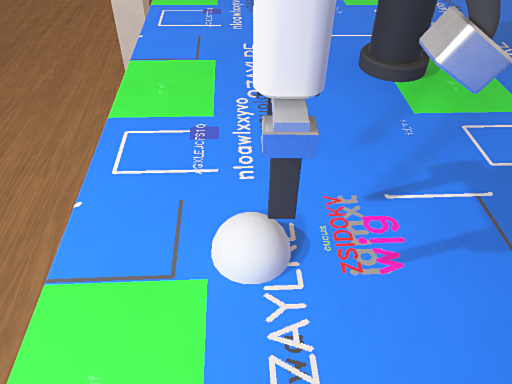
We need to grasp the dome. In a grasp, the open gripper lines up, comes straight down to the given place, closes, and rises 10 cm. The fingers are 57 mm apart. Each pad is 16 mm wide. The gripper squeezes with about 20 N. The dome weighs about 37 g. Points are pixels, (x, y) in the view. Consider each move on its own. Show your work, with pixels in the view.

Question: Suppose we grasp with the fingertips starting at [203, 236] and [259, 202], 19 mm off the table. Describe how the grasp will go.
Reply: Way in: clear.
The fingers overlap it by 8 mm from their tips.
They meet a corner or a slope.
That's too steep for friction to hold.
Answer: It slips out of the fingers as they lift.

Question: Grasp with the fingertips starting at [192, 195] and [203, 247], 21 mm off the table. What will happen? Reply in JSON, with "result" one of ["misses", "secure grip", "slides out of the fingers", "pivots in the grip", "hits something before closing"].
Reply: Way in: clear.
Between the pads: nothing. They close 6 mm to the side of it.
Answer: {"result": "misses"}
